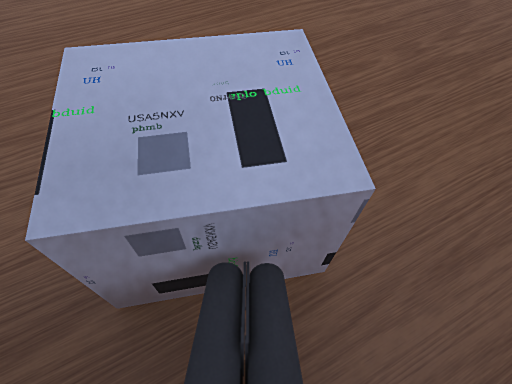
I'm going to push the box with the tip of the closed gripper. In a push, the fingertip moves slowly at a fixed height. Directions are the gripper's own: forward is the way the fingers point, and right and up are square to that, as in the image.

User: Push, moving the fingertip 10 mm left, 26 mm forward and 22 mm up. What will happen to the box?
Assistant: It slides along with almost no turn.

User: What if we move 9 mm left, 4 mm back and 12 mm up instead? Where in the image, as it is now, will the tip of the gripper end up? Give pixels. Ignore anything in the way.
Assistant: (220, 262)

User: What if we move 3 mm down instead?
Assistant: (245, 292)
